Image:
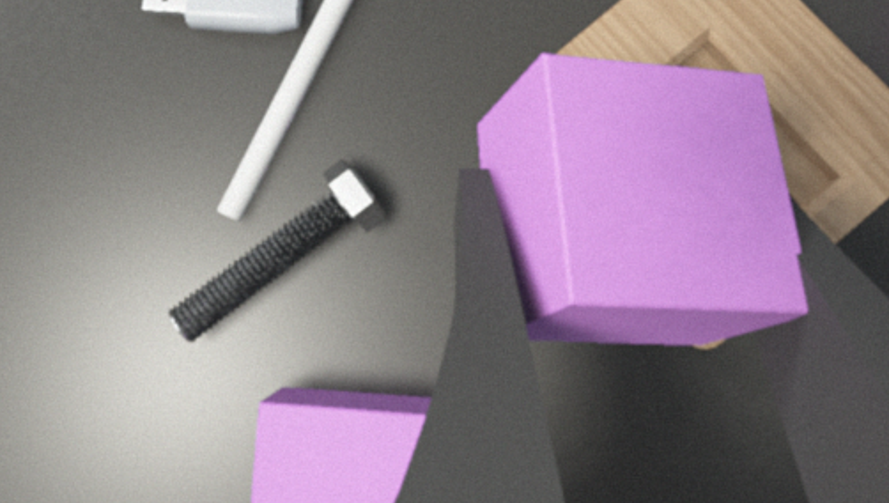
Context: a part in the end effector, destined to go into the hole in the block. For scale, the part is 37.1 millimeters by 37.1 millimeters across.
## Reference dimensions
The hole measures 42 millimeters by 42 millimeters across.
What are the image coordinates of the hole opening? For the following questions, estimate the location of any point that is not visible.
(707, 163)

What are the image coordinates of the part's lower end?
(585, 232)

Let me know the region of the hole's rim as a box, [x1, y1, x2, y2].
[574, 37, 845, 297]

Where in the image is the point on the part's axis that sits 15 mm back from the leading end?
(627, 207)

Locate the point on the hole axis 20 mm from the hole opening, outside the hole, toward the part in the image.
(736, 151)

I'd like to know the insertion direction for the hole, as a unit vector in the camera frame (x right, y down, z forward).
[0.08, 0.21, 0.97]

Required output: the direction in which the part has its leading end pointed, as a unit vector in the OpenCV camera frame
[-0.22, 0.41, 0.89]

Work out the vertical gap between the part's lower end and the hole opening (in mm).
49

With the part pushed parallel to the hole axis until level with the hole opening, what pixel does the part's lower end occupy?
(550, 244)

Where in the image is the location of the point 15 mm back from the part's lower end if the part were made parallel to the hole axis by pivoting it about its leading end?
(601, 227)

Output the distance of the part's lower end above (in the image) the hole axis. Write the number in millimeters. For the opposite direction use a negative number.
-18

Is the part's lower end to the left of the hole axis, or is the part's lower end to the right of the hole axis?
left

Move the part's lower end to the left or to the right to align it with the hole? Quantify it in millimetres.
36 mm right

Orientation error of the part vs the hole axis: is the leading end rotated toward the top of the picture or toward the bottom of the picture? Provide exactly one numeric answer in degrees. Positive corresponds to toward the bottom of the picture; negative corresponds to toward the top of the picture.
12

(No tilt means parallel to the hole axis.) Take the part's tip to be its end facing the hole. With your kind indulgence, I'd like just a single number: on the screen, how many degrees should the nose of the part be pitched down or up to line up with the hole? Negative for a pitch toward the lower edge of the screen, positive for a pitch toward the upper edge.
+12°

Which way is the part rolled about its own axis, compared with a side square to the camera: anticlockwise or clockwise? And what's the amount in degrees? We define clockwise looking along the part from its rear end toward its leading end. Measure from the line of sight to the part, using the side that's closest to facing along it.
30° clockwise

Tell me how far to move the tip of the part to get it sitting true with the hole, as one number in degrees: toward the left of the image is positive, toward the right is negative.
-17°

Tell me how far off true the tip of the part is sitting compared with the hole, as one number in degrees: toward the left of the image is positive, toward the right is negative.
17°
